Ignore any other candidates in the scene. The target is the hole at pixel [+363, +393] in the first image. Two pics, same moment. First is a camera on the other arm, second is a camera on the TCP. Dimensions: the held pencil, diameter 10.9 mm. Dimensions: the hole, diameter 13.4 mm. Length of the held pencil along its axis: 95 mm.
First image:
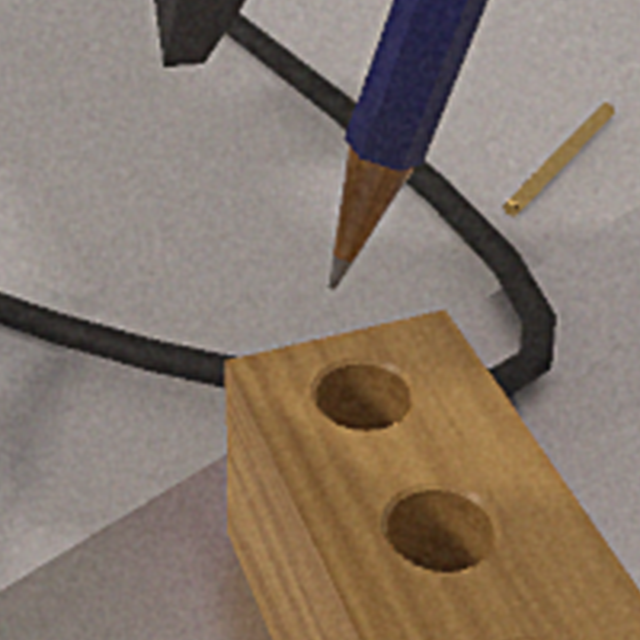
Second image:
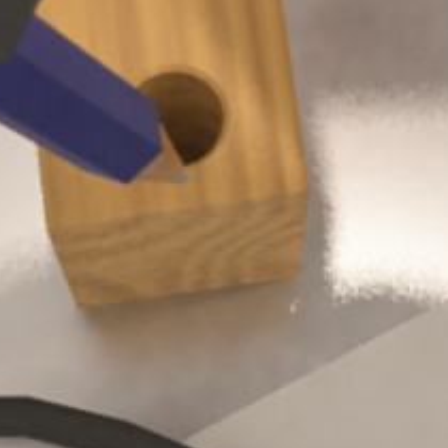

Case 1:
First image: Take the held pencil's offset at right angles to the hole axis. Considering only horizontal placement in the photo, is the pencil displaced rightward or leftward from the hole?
It's displaced leftward.
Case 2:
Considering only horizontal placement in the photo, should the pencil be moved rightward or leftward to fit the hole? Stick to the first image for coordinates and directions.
It should be moved rightward.
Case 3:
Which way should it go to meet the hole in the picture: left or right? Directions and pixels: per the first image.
Right
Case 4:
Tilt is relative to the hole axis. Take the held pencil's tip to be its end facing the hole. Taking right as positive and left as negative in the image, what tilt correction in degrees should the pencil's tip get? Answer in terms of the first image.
15°
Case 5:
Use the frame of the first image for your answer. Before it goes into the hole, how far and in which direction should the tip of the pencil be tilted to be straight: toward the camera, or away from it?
11° away from the camera
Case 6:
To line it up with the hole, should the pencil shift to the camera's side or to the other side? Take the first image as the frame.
the camera's side
